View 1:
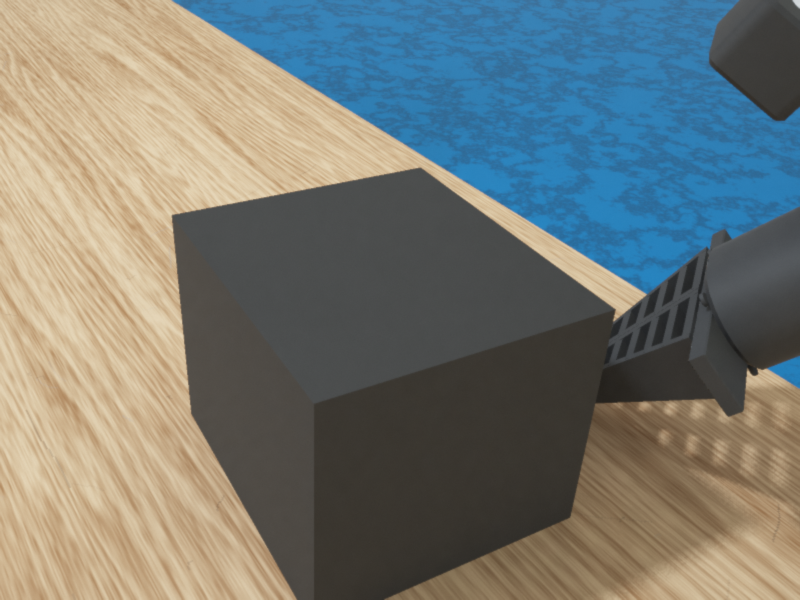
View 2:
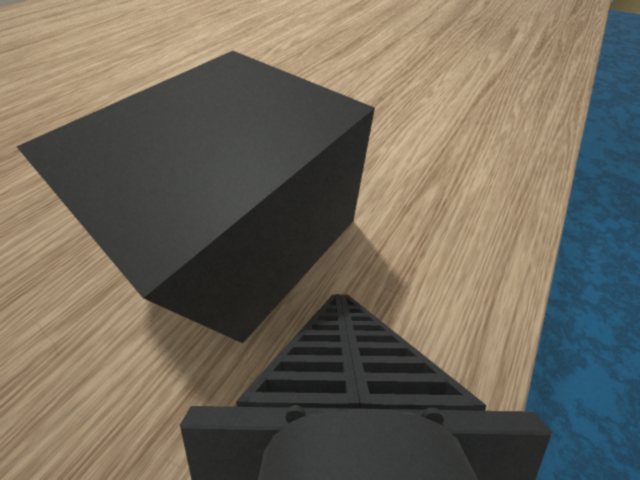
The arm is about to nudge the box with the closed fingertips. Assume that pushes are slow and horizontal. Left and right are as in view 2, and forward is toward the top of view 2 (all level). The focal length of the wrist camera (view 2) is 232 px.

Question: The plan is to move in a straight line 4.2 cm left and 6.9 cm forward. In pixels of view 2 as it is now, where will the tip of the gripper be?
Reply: (281, 210)

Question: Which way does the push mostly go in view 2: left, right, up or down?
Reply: up

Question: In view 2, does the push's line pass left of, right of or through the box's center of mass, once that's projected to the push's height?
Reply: Right of it

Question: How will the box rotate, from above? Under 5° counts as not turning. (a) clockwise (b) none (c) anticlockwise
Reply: c

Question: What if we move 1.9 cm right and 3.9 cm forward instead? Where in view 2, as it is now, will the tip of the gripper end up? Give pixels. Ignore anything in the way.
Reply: (363, 244)
